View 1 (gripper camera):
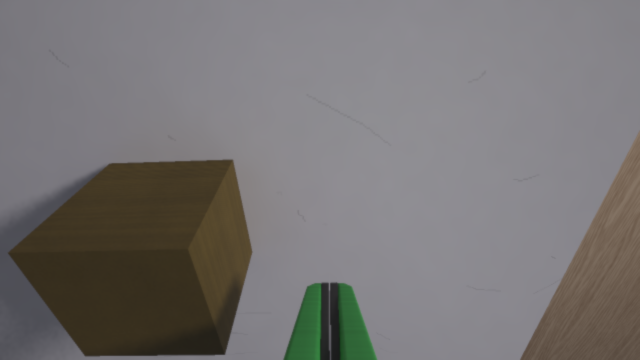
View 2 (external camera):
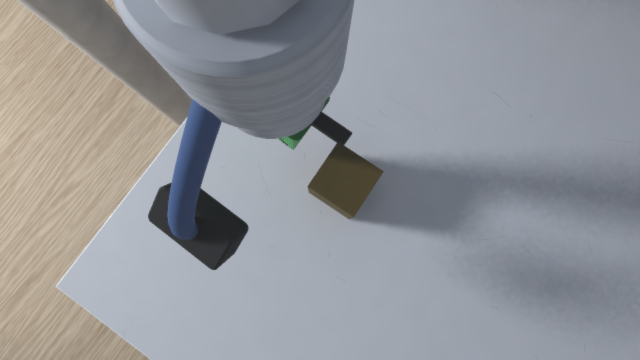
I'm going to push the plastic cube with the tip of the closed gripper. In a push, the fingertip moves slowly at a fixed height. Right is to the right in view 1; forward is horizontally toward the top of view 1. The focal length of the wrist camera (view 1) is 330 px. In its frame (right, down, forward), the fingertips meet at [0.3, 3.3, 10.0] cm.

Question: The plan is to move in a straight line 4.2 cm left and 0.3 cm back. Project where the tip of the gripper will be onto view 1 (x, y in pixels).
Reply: [193, 294]

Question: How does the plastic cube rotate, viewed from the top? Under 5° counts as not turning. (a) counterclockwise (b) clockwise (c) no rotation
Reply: c
